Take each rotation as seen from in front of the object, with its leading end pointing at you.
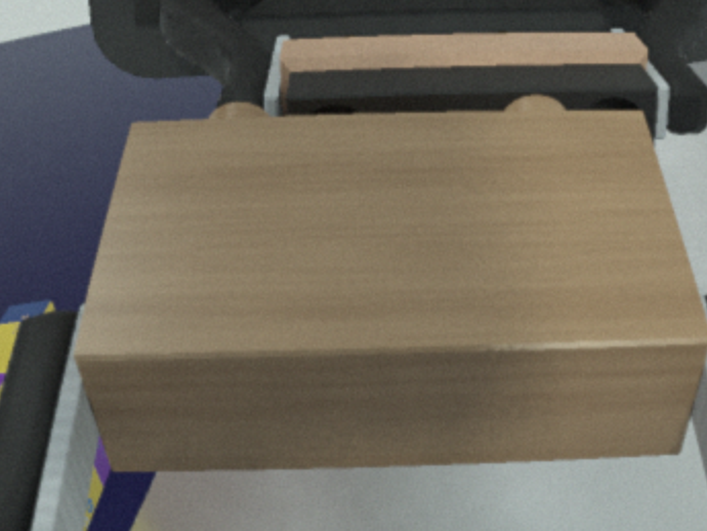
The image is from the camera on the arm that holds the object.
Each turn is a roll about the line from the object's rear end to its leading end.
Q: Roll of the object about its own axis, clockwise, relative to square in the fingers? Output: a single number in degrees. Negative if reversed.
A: 0
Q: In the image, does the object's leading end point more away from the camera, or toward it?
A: away
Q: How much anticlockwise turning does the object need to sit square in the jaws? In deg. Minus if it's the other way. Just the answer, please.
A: 0
